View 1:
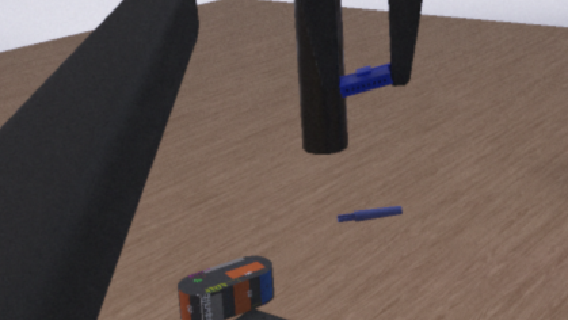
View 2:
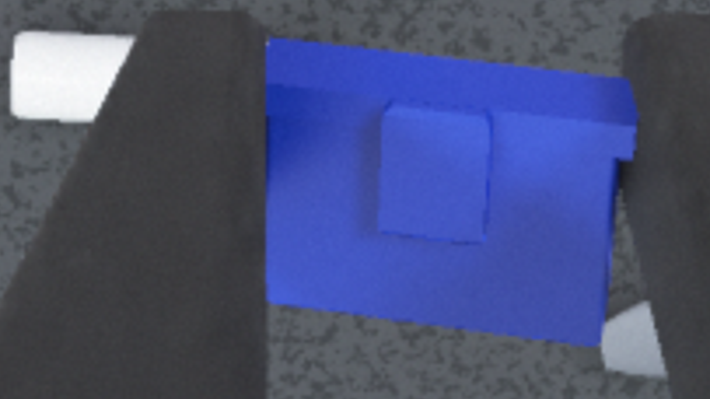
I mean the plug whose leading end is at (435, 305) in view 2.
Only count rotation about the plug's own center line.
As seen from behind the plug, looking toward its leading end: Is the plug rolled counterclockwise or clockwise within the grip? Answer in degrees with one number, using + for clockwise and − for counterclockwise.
13

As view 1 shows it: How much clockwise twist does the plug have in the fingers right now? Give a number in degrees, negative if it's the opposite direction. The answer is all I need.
-13

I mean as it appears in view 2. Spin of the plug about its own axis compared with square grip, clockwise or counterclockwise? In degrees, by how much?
13° clockwise
